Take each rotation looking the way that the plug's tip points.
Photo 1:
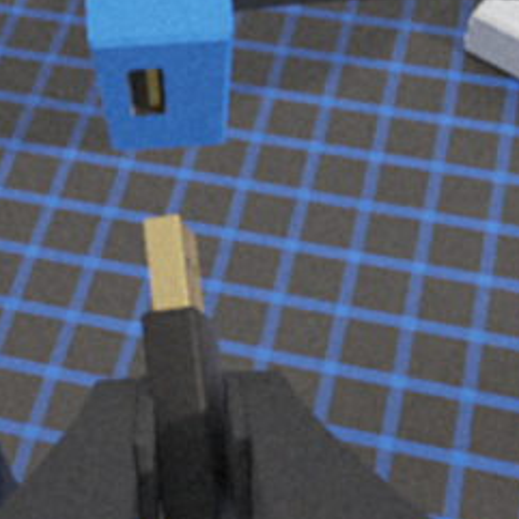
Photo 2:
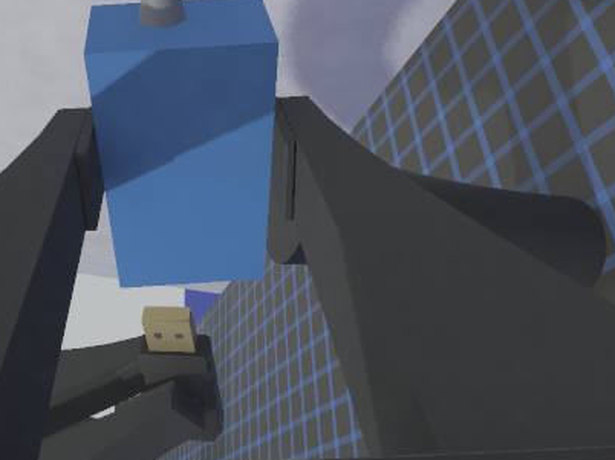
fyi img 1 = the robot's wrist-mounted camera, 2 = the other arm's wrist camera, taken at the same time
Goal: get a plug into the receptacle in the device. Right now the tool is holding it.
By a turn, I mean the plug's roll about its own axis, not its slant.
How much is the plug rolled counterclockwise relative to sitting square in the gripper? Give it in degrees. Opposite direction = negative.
10
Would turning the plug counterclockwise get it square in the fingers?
no
